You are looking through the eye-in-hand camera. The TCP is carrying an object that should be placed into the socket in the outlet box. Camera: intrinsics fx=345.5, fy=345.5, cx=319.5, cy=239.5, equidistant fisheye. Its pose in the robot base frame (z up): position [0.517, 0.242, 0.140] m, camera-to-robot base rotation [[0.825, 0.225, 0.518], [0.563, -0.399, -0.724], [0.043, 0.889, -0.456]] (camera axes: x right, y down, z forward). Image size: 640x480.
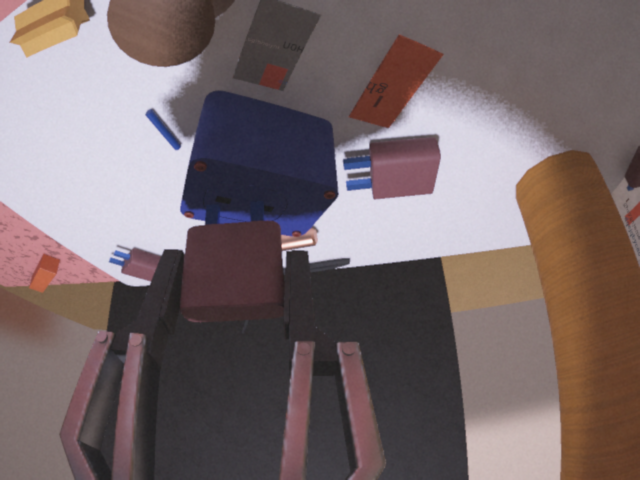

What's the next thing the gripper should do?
Swing the object's back end 2.5° left and 6.0° to the far side, pivoting on its tip. Roll it 22.2° clockwise, as seen from its back end. Shift the object 4.8 mm right and 0.8 mm to the far side. Then guide it straight in.

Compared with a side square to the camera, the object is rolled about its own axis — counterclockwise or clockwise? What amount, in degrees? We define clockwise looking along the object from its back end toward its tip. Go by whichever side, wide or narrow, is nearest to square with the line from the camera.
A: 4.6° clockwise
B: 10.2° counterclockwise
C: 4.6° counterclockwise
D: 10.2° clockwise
B

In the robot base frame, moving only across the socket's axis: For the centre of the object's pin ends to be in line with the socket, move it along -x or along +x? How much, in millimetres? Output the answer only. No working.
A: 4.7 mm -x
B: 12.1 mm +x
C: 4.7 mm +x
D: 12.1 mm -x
C

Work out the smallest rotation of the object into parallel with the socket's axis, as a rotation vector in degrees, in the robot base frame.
[6, 0, 0]

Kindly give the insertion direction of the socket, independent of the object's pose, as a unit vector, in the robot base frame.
[0.00, 0.00, -1.00]
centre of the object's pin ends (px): (235, 204)
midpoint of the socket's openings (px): (244, 204)
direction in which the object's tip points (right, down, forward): [-0.11, -0.84, 0.53]
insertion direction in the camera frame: [-0.04, -0.89, 0.46]
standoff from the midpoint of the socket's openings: 1.1 mm
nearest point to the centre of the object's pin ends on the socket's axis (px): (244, 206)
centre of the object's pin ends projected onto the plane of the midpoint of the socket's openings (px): (235, 202)
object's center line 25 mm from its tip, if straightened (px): (231, 250)
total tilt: 6.5°
